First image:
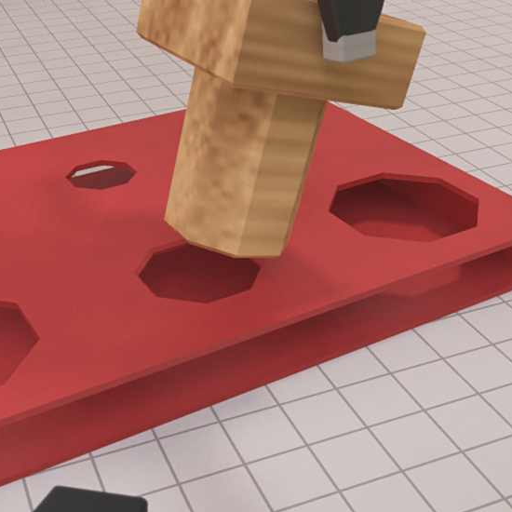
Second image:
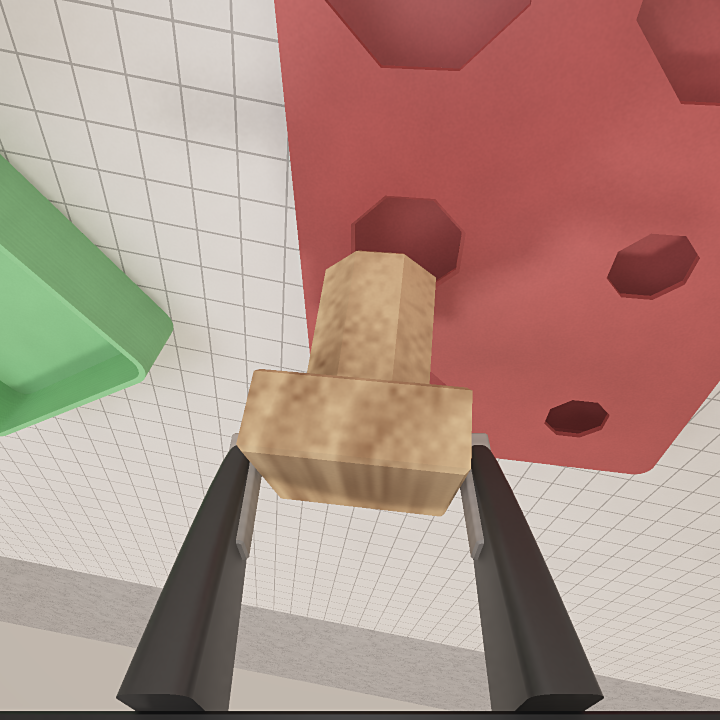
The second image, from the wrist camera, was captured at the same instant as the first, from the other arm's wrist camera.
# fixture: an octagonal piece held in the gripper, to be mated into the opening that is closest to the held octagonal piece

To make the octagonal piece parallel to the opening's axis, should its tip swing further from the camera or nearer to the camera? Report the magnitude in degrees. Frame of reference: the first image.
9.0° further
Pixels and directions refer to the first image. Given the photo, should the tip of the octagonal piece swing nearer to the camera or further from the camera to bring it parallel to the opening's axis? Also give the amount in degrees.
9.0° further
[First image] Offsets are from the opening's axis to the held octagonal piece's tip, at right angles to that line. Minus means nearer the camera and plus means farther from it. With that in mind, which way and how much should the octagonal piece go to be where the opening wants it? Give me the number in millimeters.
+3 mm
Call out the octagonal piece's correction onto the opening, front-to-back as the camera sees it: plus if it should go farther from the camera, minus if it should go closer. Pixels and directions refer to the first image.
+3 mm
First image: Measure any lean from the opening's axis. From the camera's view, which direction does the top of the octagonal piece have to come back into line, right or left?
Left
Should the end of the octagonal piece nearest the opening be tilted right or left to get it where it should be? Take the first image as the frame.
right
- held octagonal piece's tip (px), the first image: [226, 235]
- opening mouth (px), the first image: [200, 267]
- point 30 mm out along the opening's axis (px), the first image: [194, 159]
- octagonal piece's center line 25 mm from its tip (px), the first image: [250, 137]
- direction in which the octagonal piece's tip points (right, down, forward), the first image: [-0.23, 0.86, 0.45]
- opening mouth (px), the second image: [406, 249]
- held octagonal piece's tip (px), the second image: [380, 283]
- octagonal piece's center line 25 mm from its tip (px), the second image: [371, 362]
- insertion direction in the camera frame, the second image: [0.14, -0.71, 0.69]
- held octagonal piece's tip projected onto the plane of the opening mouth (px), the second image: [384, 261]
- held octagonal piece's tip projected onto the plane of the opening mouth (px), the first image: [227, 272]
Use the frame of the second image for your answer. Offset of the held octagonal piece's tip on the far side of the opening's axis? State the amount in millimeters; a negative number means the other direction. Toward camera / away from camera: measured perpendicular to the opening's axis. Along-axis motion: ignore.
+5
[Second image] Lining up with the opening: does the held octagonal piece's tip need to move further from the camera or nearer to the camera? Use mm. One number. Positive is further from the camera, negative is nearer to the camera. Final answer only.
-5
